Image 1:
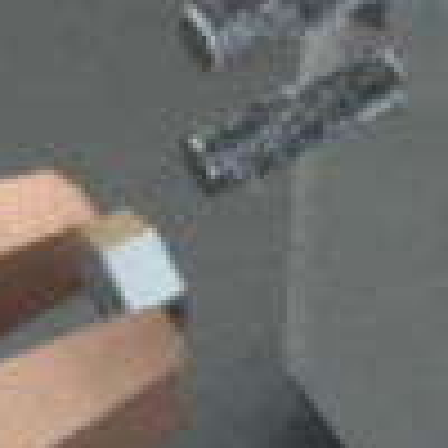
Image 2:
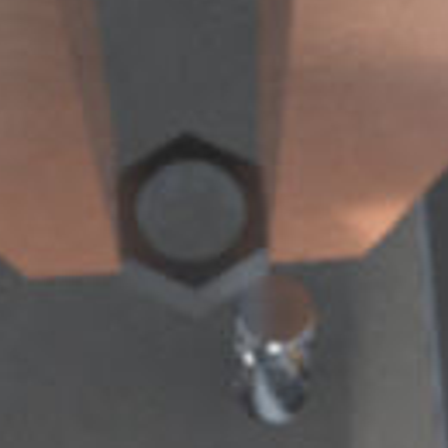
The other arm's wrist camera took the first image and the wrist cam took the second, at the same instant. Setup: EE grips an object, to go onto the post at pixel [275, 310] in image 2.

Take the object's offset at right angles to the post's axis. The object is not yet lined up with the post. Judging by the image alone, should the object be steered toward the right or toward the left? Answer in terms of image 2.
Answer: Toward the right
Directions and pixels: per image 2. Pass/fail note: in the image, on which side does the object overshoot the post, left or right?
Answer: Left
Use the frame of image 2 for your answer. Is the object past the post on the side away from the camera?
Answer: Yes
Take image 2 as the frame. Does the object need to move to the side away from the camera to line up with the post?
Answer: No
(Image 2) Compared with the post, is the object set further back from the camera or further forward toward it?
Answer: Further back
